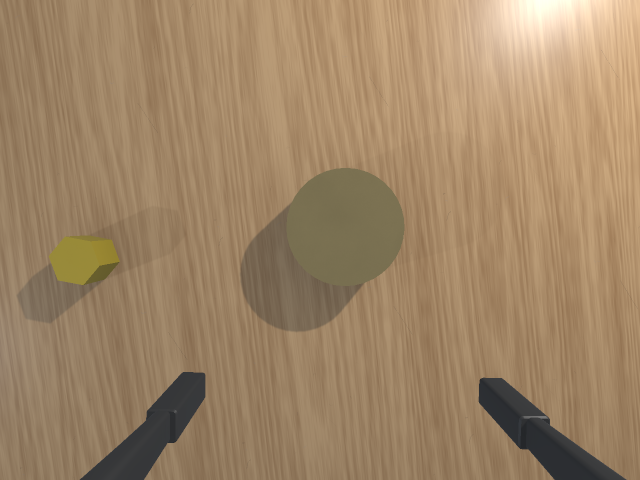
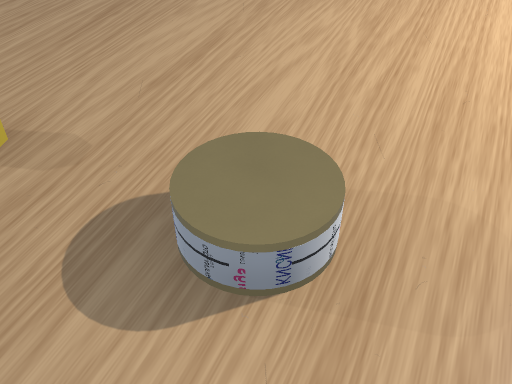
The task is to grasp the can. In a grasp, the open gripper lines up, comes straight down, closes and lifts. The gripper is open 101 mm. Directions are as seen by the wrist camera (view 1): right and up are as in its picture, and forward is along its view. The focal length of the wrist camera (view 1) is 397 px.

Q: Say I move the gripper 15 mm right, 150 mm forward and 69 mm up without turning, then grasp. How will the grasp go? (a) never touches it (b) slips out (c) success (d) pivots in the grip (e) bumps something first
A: c

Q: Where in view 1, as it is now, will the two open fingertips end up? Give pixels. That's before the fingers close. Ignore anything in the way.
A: (284, 219) and (418, 222)

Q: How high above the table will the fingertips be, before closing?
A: 23 mm
